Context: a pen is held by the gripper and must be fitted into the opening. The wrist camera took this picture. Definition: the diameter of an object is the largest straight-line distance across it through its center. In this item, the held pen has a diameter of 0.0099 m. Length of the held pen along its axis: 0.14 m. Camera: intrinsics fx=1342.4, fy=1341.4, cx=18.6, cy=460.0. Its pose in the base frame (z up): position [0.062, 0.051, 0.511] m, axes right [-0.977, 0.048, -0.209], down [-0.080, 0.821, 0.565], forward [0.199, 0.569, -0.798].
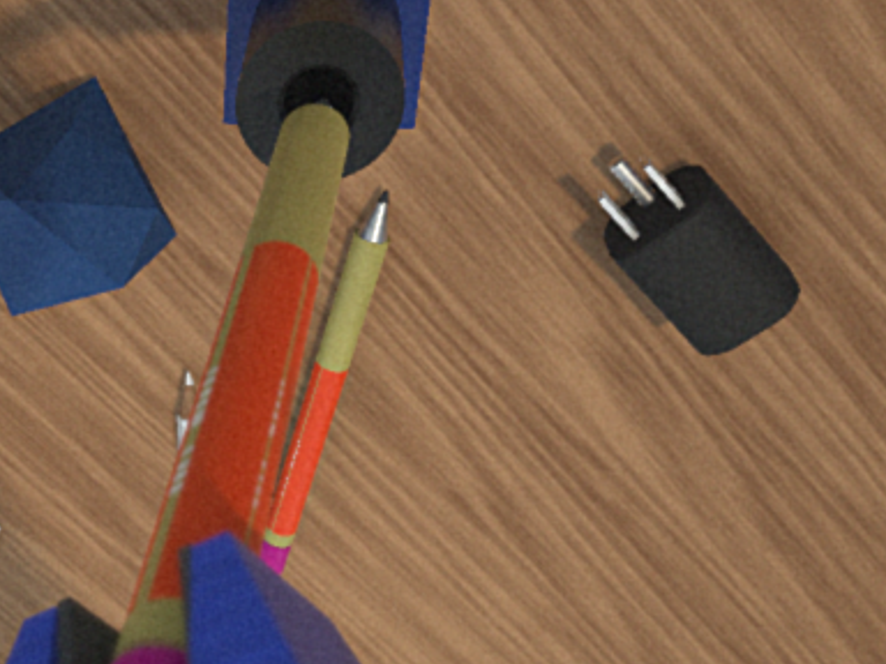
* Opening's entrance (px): (318, 104)
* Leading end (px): (323, 101)
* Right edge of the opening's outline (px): (354, 105)
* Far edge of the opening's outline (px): (316, 137)
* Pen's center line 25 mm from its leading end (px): (305, 169)
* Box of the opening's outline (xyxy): [283, 70, 354, 137]
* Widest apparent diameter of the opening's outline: 72 px
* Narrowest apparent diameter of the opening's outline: 66 px
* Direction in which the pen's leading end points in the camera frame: [0.27, -0.58, 0.77]
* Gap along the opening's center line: 0 mm
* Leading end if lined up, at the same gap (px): (318, 104)
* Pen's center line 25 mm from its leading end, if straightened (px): (318, 164)
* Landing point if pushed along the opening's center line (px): (323, 100)
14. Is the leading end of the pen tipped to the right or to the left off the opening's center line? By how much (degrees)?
Right, 4 degrees
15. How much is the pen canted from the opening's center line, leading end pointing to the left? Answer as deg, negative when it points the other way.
-4
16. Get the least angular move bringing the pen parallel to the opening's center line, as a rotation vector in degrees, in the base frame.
[2, -4, 0]
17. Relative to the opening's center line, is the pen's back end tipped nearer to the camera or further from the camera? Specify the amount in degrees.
Further, 2 degrees
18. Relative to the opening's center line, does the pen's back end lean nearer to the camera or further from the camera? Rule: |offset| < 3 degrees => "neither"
neither
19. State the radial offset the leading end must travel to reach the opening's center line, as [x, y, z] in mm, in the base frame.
[0.7, 0.5, 0.0]
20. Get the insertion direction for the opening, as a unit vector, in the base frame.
[0.00, 0.00, -1.00]
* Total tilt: 4 degrees
